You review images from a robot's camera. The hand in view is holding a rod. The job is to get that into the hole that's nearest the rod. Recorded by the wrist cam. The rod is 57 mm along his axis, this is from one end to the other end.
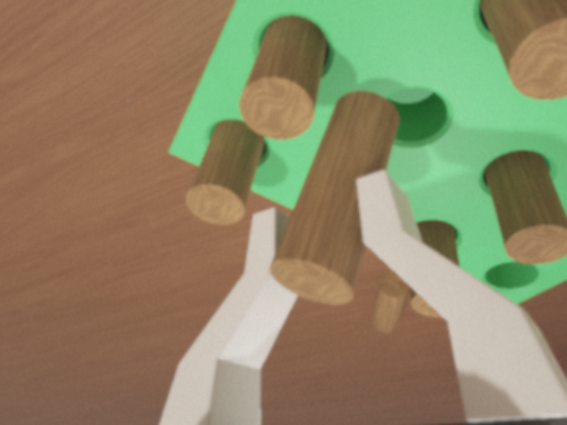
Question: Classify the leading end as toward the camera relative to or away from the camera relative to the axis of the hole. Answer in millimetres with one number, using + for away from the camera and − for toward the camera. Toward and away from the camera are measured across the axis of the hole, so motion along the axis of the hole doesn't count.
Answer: -12.6
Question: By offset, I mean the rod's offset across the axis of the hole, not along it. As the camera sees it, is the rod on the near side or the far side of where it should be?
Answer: the near side
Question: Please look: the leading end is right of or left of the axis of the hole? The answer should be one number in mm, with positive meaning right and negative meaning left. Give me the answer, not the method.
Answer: -14.9
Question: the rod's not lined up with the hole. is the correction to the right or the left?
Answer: to the right
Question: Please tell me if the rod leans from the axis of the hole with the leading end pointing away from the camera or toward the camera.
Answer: Toward
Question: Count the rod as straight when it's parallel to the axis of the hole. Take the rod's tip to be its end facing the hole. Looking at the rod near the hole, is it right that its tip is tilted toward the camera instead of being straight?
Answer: Yes
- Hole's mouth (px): (413, 118)
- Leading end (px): (365, 116)
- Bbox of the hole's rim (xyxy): [378, 90, 448, 144]
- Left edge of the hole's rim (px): (378, 120)
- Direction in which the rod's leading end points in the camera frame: [0.32, -0.74, 0.59]
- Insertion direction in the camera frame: [0.14, -0.68, 0.72]
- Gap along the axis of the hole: 14.1 mm
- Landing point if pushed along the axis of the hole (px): (366, 91)
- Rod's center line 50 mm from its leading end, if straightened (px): (361, 249)
